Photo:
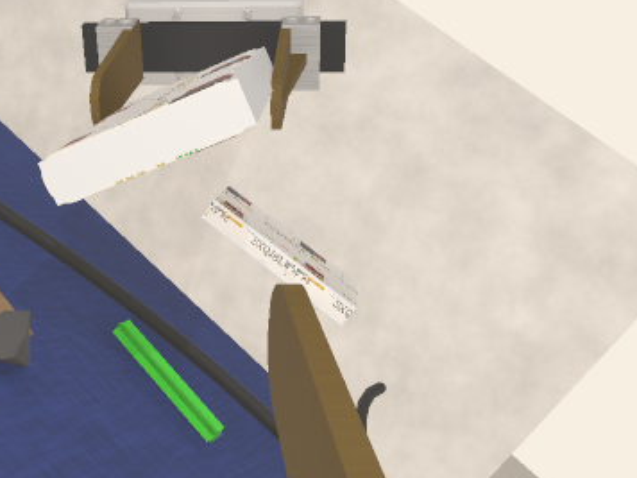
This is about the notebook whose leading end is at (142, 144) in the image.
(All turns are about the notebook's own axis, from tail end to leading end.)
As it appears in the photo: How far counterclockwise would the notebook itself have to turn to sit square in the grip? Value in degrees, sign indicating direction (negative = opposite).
-23
